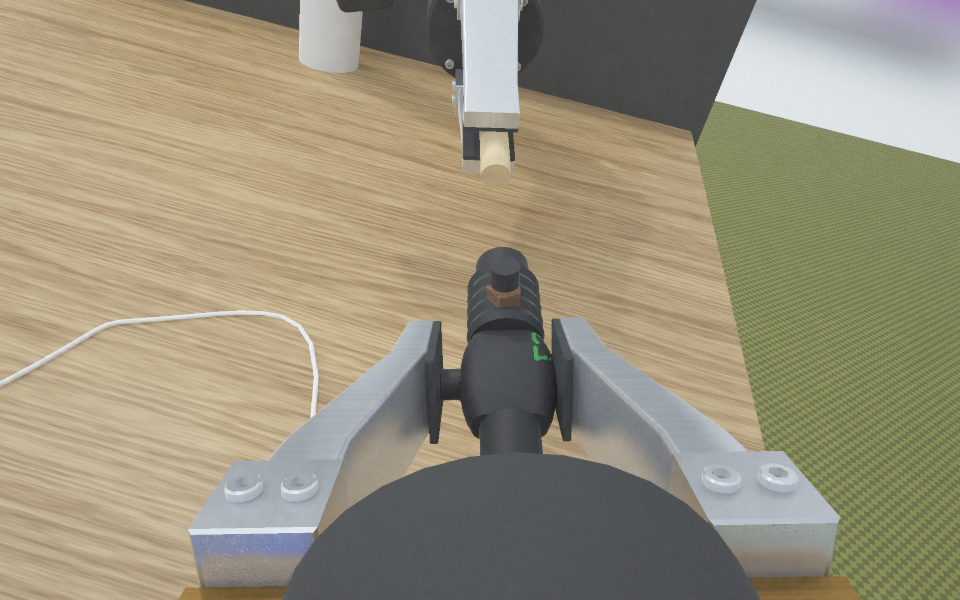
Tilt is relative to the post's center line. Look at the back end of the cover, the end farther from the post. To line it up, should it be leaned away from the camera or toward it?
Away
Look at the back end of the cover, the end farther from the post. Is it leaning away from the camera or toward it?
Toward it
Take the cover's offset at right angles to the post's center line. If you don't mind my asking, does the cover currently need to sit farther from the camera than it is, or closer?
farther
